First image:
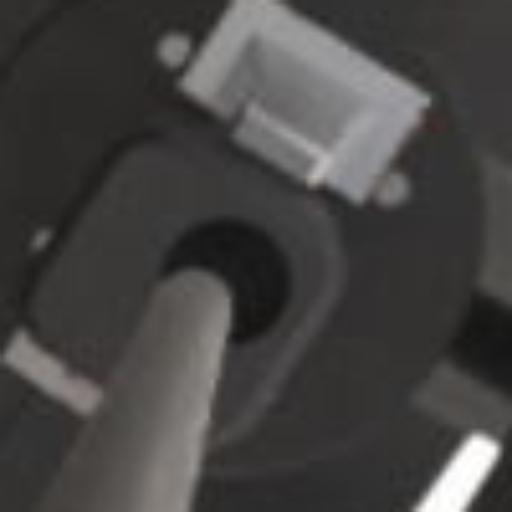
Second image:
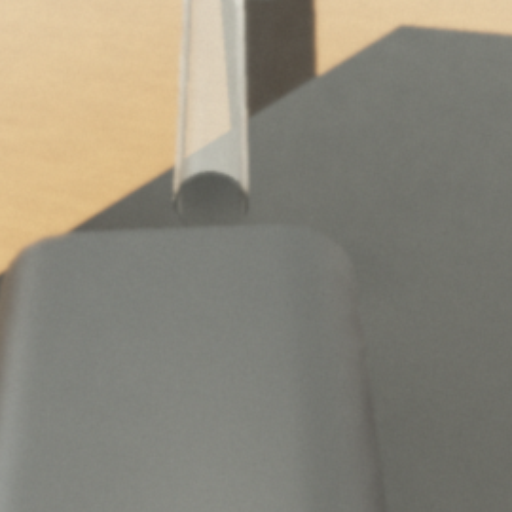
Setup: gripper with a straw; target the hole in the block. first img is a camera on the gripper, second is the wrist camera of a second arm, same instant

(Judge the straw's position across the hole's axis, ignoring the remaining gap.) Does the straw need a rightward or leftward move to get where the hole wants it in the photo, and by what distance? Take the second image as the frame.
Rightward, 1.3 mm
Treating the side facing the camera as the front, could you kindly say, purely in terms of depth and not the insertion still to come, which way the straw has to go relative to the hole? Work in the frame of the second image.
Toward the front
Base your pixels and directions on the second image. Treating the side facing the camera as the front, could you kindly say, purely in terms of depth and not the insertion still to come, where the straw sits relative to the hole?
Behind it
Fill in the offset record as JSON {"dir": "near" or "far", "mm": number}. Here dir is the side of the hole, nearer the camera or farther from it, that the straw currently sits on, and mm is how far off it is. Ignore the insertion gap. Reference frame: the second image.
{"dir": "far", "mm": 2.0}
